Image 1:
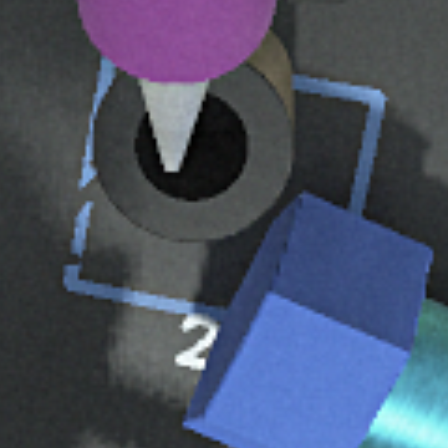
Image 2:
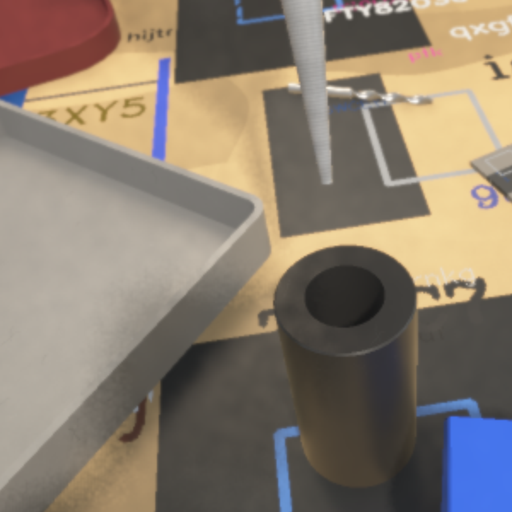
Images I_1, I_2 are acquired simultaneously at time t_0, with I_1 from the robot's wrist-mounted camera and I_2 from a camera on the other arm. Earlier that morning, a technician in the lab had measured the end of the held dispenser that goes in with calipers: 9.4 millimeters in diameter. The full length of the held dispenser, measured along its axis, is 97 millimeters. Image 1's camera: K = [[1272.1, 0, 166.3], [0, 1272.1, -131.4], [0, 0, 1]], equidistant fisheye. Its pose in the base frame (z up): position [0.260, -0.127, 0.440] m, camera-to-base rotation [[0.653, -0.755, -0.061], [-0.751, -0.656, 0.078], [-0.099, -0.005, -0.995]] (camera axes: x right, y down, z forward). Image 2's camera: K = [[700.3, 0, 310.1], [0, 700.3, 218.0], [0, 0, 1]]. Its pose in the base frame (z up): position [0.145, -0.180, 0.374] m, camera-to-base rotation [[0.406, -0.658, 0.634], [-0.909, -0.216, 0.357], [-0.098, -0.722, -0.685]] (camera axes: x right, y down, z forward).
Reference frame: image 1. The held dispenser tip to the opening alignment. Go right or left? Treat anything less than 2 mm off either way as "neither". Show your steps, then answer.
Tip at (171, 164), opening at (191, 146)
Gap along the axis ≈ 25.9 mm
Pushed straight in, it lands at (189, 122)
Its miss has a component of 1.8 px left
Scale that way ≈ 7.35 px/mm
Offset = 1.8 / 7.35 = 0.2 mm
Answer: neither
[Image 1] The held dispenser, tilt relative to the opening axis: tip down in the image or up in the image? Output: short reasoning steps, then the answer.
Tip at (171, 164)
30 mm back along its center line: (174, 76)
If it were straight, that would be at (140, 236)
The difference has a component of 151.7 px up in the image
At about 10.4 px/mm, that's 151.7 / 10.4 = 14.6 mm
Its back end leans asin(14.6 / 30) = 29° that way, so its tip points down in the image
Answer: down
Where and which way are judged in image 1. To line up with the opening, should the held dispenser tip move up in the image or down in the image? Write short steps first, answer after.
Tip at (171, 164), opening at (191, 146)
Gap along the axis ≈ 25.9 mm
Pushed straight in, it lands at (189, 122)
Its miss has a component of 24.1 px up in the image
Scale that way ≈ 7.17 px/mm
Offset = 24.1 / 7.17 = 3.4 mm
Answer: down
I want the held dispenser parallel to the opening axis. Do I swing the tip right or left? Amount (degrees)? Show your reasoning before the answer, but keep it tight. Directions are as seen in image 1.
Tip at (171, 164)
30 mm back along its center line: (174, 76)
If it were straight, that would be at (140, 236)
The difference has a component of 29.0 px right
At about 10.69 px/mm, that's 29.0 / 10.69 = 2.7 mm
Its back end leans asin(2.7 / 30) = 5° that way, so its tip points left
Answer: 5° right
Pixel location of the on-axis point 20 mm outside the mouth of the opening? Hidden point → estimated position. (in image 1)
(178, 180)
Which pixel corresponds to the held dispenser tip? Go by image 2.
(327, 183)
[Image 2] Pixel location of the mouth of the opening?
(344, 295)
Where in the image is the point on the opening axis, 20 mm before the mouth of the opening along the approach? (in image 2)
(337, 220)
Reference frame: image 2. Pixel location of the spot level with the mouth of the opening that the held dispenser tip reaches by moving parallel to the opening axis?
(337, 283)
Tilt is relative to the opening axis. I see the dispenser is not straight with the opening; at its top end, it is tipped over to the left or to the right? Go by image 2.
It is tipped to the left.
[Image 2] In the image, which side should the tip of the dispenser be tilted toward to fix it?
Left
